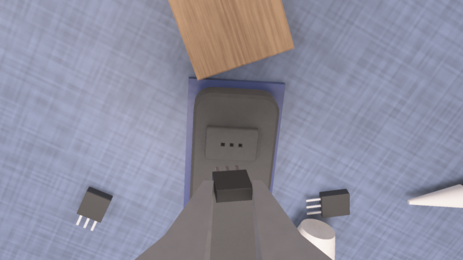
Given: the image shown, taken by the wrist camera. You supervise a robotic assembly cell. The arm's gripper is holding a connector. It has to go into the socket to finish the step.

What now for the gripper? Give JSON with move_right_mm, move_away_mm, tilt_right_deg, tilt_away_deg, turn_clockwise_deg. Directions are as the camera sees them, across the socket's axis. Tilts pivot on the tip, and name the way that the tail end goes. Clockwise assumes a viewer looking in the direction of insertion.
{"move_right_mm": 2.7, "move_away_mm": 0.5, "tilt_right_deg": -5, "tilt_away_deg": -1, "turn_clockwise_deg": 5}
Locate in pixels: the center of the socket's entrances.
[231, 145]
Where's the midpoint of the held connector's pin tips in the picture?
[226, 167]
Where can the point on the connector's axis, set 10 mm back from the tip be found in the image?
[230, 180]
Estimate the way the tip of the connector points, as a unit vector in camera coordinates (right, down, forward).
[-0.14, -0.36, 0.92]
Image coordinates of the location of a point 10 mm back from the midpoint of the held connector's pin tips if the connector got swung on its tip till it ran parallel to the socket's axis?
[227, 180]
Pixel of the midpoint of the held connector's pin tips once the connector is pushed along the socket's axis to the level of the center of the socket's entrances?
[224, 144]
